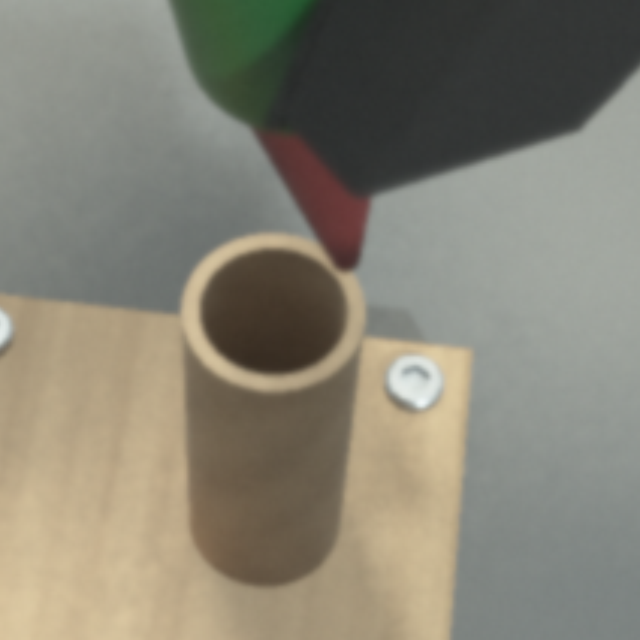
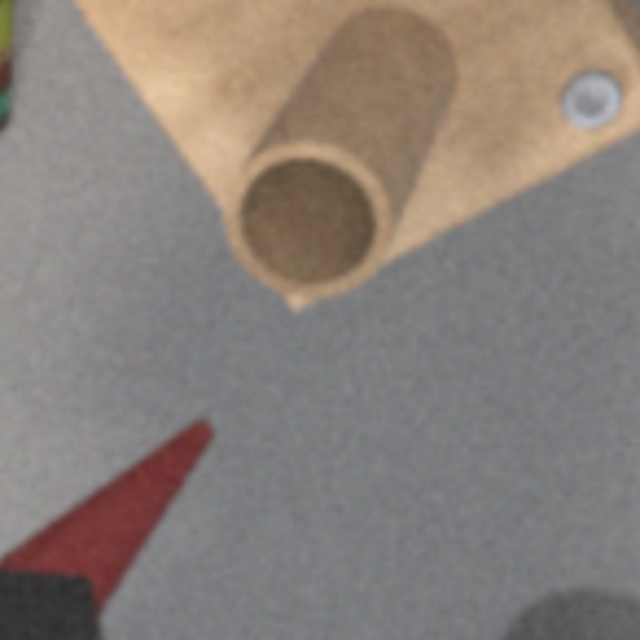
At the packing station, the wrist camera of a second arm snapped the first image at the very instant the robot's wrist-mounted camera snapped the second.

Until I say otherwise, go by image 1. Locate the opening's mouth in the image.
(273, 310)
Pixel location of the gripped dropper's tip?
(345, 258)
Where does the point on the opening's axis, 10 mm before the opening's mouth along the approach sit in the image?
(276, 240)
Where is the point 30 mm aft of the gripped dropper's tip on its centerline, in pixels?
(307, 45)
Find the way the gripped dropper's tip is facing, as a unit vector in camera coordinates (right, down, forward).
[0.13, 0.35, 0.93]
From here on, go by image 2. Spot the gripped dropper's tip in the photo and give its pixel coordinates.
(203, 430)
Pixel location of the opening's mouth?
(306, 222)
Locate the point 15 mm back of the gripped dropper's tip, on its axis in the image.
(105, 533)
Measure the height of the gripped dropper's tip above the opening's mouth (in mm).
21 mm
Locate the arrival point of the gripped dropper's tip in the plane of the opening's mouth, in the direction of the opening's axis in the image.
(266, 311)
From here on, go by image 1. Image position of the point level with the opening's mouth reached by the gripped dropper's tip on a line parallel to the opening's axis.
(330, 406)
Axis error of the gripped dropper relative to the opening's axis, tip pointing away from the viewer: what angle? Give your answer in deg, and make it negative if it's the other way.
11
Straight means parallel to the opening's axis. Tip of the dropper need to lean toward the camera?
Yes
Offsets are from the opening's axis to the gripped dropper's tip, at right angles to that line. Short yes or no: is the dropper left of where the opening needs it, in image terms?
No
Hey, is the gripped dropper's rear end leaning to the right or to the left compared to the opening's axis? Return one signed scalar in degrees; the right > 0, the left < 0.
-6
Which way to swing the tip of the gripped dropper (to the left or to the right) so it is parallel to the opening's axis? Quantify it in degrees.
left, 6 degrees
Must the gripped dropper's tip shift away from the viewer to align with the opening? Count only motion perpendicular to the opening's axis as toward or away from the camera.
yes
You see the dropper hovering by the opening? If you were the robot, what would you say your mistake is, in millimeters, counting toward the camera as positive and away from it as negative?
+8 mm
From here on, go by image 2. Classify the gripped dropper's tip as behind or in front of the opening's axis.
behind
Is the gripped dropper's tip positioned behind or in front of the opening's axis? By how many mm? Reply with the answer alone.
behind, 10 mm
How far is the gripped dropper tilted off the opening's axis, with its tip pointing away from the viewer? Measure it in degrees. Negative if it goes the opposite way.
-7
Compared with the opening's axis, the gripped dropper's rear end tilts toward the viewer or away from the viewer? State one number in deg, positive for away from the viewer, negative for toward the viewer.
7
